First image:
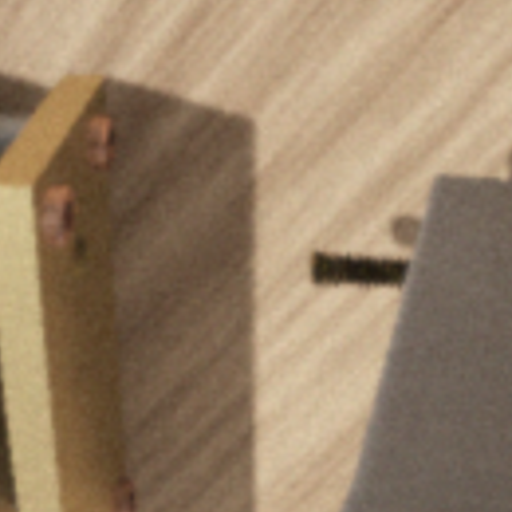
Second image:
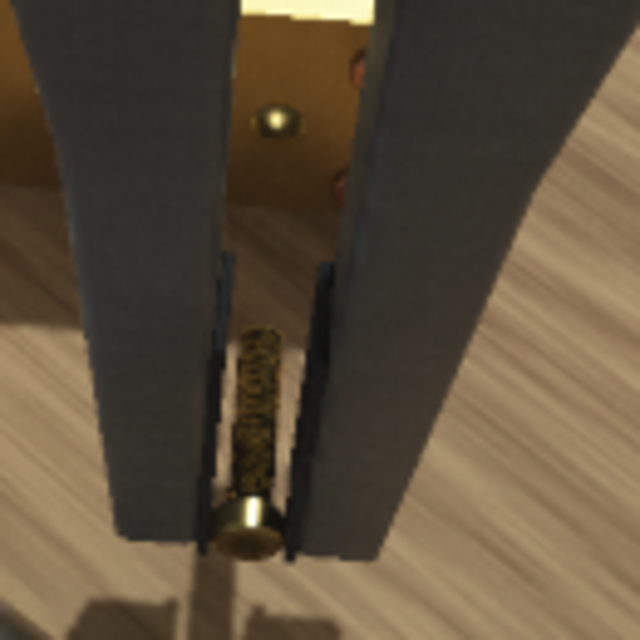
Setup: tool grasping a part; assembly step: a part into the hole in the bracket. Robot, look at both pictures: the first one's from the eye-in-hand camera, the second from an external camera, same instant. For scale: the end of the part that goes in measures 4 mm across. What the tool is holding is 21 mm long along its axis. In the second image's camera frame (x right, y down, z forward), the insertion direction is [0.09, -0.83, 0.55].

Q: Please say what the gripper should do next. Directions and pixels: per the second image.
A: It's lined up and straight, so slide it straight in.
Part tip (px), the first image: (310, 267)
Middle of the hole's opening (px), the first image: (80, 250)
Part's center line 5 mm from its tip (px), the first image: (359, 270)
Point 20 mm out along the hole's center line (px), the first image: (269, 262)
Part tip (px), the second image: (261, 335)
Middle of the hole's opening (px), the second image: (278, 122)
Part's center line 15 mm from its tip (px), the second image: (251, 484)
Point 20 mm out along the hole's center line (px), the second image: (265, 298)
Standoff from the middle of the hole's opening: 24.2 mm
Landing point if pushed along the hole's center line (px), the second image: (278, 120)
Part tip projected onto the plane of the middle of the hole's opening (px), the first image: (79, 252)

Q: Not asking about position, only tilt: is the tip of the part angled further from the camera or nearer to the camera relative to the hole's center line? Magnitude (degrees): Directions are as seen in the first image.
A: 0.3 degrees nearer
